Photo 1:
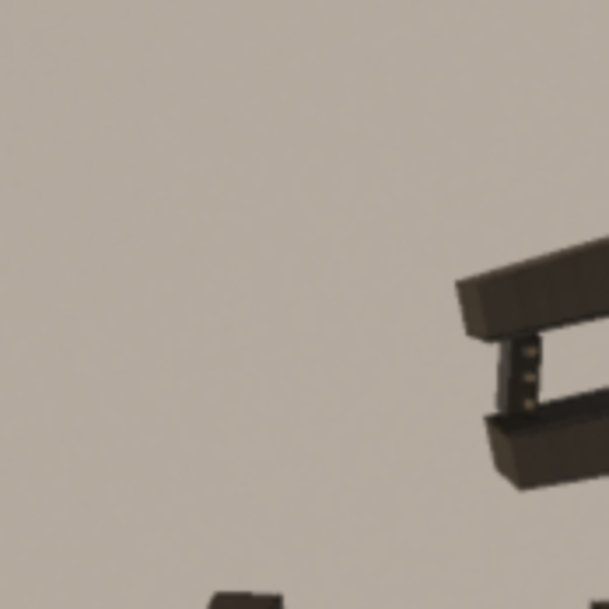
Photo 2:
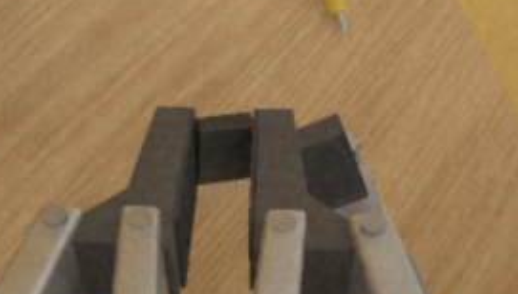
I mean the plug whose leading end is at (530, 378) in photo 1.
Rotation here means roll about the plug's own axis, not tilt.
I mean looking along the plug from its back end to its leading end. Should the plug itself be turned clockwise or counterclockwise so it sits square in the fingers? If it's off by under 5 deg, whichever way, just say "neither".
clockwise
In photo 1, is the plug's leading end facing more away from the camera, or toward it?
toward
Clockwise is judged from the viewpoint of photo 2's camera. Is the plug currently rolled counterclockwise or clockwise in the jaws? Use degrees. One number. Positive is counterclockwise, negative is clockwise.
16
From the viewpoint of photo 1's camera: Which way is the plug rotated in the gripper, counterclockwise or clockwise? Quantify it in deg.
clockwise, 16 deg
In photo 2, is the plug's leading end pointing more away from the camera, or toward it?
away
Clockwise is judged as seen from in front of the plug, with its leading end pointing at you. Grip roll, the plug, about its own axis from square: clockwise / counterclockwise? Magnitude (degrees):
clockwise, 16 deg
